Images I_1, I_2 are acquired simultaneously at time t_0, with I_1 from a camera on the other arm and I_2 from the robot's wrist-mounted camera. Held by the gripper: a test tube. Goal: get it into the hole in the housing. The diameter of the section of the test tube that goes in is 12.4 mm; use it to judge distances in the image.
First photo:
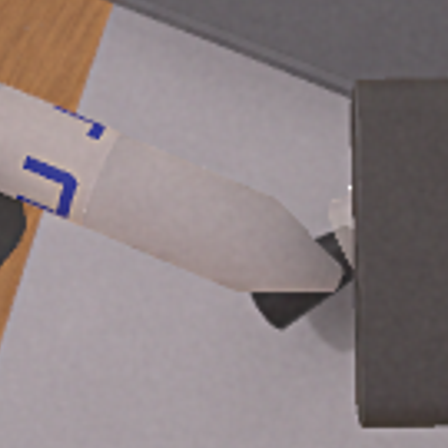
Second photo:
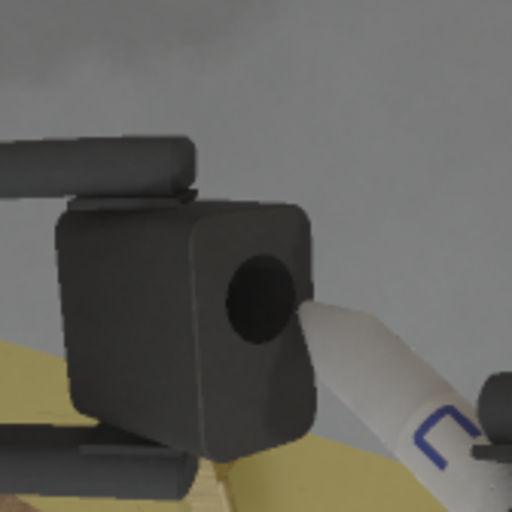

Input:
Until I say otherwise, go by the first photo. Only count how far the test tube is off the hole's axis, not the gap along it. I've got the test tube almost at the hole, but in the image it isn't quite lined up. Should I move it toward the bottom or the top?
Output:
bottom
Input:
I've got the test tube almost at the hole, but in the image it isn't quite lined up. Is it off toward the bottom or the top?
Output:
top
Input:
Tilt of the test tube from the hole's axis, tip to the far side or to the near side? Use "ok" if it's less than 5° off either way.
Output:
far side
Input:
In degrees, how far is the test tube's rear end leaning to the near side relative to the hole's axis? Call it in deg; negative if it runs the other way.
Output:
7
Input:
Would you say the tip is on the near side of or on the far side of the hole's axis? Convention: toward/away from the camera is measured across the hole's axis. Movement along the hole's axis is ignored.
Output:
far side
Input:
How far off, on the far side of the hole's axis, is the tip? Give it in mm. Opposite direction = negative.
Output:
7.3
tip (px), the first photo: (338, 279)
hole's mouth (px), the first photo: (356, 299)
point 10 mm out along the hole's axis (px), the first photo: (270, 300)
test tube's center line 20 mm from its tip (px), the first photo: (188, 216)
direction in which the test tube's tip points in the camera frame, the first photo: [0.92, 0.39, 0.01]
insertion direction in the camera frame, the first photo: [1.00, -0.02, -0.09]
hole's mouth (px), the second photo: (261, 299)
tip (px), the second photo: (306, 308)
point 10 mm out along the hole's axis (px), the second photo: (307, 306)
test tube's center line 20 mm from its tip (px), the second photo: (383, 381)
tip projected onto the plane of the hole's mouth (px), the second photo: (297, 307)
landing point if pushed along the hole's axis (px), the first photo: (354, 279)
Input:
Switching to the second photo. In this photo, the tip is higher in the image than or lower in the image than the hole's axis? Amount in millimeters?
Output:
0.3 mm lower
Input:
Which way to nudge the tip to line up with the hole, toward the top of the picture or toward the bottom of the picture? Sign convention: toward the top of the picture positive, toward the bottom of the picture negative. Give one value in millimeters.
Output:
0.3
